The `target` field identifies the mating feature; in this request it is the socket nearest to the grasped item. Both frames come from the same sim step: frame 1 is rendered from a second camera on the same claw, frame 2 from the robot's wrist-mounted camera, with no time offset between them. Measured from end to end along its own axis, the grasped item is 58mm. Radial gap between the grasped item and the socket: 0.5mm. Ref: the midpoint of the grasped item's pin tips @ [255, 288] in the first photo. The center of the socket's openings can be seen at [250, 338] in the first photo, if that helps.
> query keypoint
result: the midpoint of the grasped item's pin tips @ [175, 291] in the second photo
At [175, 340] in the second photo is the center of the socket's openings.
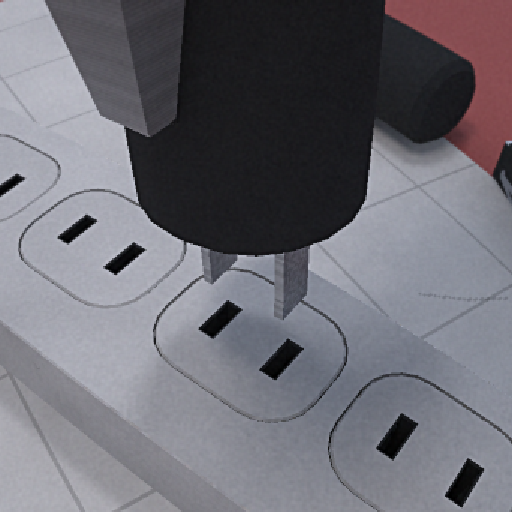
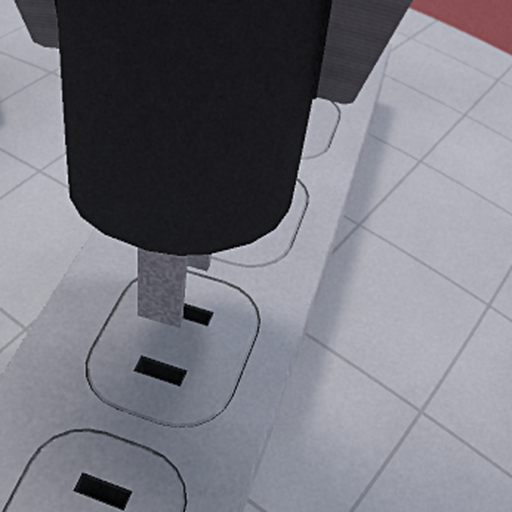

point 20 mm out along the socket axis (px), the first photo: [258, 254]
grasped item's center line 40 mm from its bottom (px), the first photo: [245, 34]
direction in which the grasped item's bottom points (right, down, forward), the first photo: [0.06, 0.56, 0.83]
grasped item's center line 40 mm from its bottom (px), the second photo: [192, 34]
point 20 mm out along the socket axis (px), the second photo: [175, 257]
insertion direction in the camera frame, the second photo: [0.00, 0.50, 0.86]
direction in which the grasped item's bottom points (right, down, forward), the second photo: [-0.05, 0.59, 0.81]
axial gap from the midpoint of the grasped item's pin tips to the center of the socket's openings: 12.6 mm
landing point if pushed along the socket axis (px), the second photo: [174, 340]
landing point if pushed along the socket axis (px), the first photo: [250, 338]
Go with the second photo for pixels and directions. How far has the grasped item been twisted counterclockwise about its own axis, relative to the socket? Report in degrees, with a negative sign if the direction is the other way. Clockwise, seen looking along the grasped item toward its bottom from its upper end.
1
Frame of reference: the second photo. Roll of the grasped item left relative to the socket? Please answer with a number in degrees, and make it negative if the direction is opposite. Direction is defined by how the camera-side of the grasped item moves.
-1
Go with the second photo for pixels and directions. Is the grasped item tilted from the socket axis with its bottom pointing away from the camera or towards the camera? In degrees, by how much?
towards, 6 degrees
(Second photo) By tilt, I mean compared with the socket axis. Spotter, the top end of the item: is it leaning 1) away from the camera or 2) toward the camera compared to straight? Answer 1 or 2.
1
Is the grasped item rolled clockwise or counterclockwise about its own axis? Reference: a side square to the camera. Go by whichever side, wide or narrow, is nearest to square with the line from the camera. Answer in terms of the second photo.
clockwise
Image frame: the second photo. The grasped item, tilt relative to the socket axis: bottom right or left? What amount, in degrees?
left, 2 degrees
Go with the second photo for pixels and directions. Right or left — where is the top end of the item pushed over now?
It is pushed over to the right.
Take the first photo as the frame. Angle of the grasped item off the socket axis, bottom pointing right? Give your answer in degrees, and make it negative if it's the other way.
5
